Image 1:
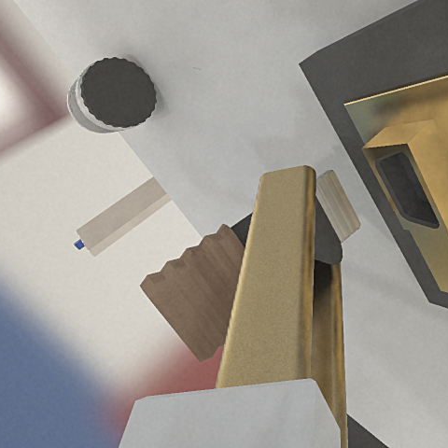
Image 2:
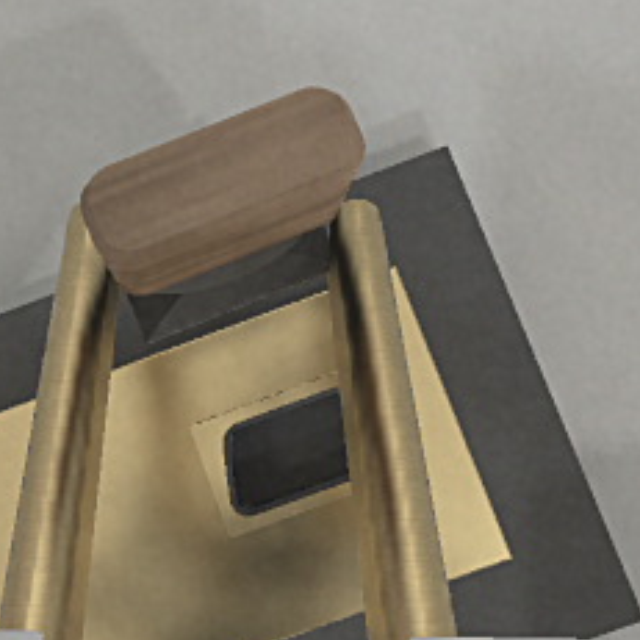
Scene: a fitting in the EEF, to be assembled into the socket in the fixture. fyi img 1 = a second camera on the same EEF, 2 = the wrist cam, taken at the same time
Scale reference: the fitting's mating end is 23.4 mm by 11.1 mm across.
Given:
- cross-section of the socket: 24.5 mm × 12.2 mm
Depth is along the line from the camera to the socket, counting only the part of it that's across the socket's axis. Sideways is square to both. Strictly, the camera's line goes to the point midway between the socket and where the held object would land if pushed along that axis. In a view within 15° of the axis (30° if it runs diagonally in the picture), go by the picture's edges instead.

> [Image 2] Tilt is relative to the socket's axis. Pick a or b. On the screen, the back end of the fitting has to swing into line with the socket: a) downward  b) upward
a
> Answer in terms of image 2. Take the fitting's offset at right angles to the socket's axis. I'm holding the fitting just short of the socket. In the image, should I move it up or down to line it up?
down
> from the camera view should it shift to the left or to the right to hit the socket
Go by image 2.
to the right
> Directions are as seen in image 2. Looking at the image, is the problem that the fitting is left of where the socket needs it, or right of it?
It's left of it.
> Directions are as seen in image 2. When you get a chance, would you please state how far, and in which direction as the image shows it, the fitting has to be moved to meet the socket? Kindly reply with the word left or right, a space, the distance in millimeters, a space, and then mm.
right 11.8 mm
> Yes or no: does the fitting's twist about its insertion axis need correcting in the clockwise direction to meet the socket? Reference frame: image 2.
Yes
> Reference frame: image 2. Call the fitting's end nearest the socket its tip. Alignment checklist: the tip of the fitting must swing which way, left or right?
right
